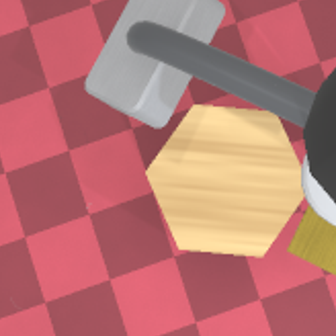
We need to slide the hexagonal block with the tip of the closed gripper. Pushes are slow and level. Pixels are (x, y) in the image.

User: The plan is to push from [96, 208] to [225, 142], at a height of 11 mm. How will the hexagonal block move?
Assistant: It slides, and turns clockwise by about 45° (seen from above).
